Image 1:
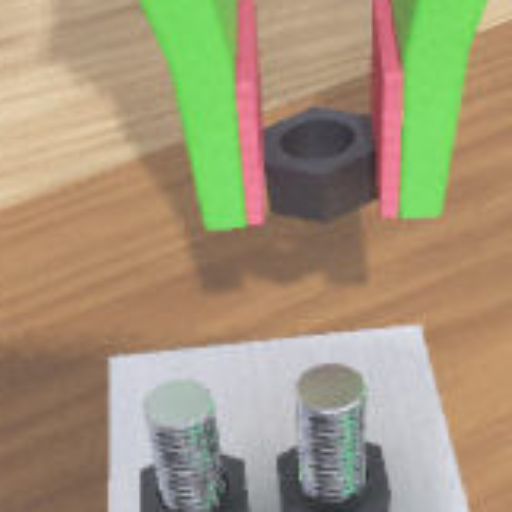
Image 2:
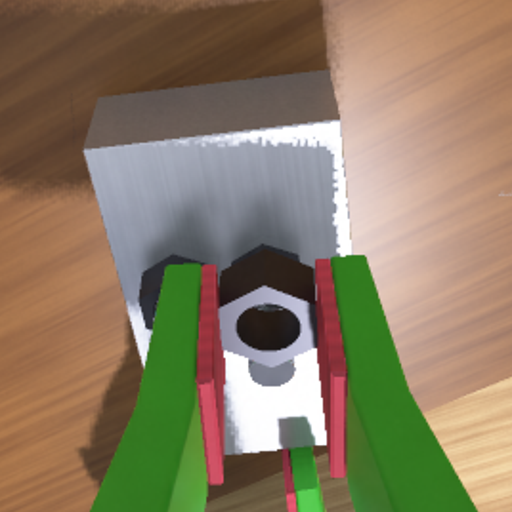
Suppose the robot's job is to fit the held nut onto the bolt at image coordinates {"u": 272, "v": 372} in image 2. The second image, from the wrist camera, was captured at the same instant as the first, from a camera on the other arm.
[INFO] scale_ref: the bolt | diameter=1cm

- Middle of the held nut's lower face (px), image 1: [321, 189]
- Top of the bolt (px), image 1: [330, 386]
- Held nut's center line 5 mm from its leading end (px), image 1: [319, 160]
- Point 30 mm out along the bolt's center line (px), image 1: [326, 202]
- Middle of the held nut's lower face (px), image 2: [268, 288]
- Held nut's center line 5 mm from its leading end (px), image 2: [268, 311]
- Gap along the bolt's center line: 8.9 mm
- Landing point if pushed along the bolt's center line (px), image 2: [266, 250]
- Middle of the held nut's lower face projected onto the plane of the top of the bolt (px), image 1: [322, 237]
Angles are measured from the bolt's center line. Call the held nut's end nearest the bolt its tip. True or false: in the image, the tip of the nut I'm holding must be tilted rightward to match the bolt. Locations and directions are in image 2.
False
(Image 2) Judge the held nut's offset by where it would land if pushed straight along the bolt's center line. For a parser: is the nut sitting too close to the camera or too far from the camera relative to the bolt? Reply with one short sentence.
It is too close to the camera.
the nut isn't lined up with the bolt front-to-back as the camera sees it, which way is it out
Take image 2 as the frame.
forward, toward the camera
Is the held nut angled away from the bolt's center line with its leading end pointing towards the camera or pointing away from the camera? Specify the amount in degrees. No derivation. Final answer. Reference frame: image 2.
Away, 1.4°
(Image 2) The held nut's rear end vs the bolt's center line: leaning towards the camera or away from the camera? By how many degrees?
Towards, 1.4°
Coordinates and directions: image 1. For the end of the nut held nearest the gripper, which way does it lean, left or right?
left
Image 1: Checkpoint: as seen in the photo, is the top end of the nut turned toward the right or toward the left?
left
